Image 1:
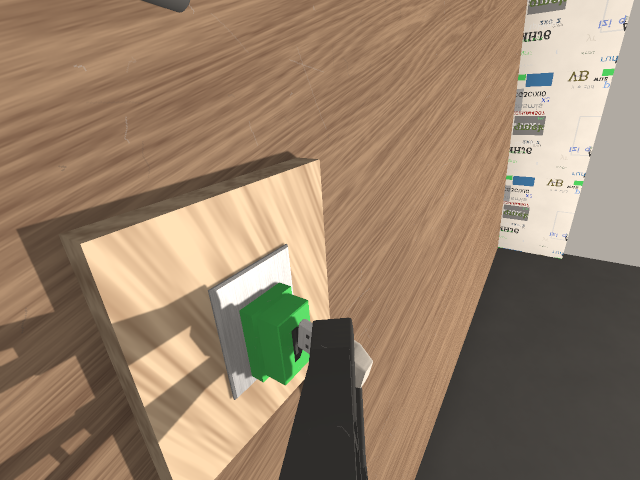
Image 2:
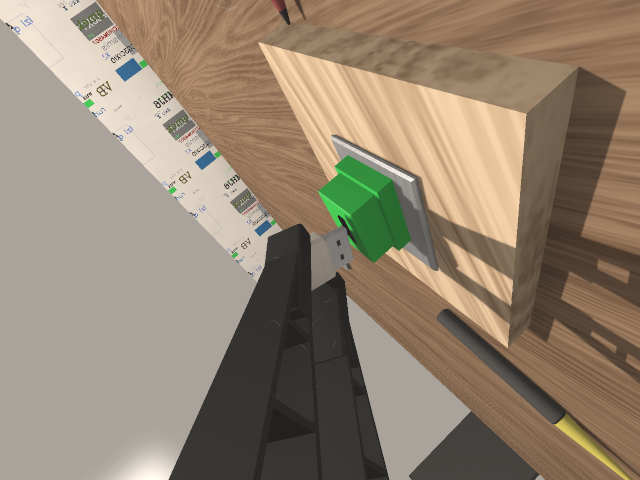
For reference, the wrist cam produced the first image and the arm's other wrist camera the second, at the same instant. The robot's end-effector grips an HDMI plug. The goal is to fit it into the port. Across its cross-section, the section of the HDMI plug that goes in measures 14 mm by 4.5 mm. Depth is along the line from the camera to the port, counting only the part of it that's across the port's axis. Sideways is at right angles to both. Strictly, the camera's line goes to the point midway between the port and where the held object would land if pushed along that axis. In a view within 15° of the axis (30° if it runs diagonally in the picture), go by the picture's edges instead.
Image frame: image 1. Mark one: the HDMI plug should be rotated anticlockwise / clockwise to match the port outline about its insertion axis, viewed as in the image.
clockwise
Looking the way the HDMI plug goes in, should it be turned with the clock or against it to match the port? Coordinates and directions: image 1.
With it
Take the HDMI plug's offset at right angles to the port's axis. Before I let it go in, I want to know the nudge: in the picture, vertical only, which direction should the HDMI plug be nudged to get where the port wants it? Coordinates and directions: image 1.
Down
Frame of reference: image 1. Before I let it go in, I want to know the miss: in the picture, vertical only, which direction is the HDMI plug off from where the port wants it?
Up
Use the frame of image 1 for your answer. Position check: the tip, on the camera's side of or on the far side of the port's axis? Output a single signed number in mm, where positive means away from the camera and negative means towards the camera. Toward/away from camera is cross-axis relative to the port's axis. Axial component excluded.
-4.1
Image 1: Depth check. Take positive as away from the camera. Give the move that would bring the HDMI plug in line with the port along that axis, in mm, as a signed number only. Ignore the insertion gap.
+4.1
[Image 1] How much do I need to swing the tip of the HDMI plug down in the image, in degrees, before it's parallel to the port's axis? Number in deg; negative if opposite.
10
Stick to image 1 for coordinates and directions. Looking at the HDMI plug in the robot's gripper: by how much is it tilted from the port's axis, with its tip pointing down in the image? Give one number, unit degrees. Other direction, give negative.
-10
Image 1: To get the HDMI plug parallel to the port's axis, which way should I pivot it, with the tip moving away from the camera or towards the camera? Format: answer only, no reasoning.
Away
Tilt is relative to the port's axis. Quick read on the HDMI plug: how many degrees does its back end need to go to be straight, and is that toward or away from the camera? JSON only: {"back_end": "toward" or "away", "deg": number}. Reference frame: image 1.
{"back_end": "toward", "deg": 13}
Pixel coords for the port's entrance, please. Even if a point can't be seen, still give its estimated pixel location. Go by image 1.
(297, 343)
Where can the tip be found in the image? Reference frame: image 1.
(301, 331)
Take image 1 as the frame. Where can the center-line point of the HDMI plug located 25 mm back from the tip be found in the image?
(360, 371)
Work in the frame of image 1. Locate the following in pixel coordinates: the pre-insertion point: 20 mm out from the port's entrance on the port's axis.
(343, 363)
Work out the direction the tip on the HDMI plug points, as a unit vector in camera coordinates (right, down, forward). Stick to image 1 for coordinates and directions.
[-0.81, -0.43, 0.40]
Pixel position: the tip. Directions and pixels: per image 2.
(346, 241)
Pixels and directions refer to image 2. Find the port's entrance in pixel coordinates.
(346, 228)
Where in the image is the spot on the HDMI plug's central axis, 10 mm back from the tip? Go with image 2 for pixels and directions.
(323, 255)
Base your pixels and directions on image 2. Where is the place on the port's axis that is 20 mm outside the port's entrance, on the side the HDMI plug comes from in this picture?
(302, 267)
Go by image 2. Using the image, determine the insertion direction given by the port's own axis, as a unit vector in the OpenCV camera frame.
[0.75, -0.65, 0.13]
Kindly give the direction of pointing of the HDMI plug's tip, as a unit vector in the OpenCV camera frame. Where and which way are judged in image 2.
[0.83, -0.46, 0.32]
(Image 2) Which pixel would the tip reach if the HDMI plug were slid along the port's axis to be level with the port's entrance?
(350, 238)
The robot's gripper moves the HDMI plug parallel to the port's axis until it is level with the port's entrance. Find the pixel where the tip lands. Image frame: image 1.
(297, 329)
